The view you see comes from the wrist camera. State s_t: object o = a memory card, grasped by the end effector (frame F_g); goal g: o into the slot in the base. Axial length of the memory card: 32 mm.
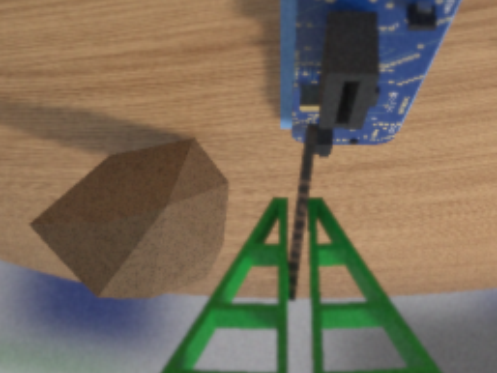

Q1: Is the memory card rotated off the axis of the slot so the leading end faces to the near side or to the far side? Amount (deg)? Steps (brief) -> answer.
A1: If it were straight, the memory card would be seen about 71° from end-on
It's seen about 92° from end-on
Its back end leans 92 - 71 = 21° to the far side, so its leading end points to the near side
Final answer: near side, 21 deg
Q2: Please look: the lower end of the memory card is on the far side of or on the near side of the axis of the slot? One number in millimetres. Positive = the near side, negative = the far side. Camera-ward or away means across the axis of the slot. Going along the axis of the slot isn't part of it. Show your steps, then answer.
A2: Leading end at (312,127), slot at (346,104)
Gap along the axis ≈ 8.0 mm
Pushed straight in, it lands at (312,90)
Its miss has a component of 13.9 px to the near side
Scale that way ≈ 1.78 px/mm
Offset = 13.9 / 1.78 = 7.8 mm
Final answer: 7.8
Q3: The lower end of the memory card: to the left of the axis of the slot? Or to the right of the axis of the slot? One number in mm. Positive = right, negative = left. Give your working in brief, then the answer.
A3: Leading end at (312,127), slot at (346,104)
Gap along the axis ≈ 8.0 mm
Pushed straight in, it lands at (312,90)
Its miss has a component of 33.7 px left
Scale that way ≈ 4.88 px/mm
Offset = 33.7 / 4.88 = 6.9 mm
Final answer: -6.9
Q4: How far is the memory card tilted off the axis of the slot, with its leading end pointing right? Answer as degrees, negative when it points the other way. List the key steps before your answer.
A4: Leading end at (312,127)
30 mm back along its center line: (293,274)
If it were straight, that would be at (309,280)
The difference has a component of 18.7 px left
At about 5.36 px/mm, that's 18.7 / 5.36 = 3.5 mm
Its back end leans asin(3.5 / 30) = 7° that way, so its leading end points right
Final answer: 7
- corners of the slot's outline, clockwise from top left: (344,81), (360,81), (348,124), (334,123)
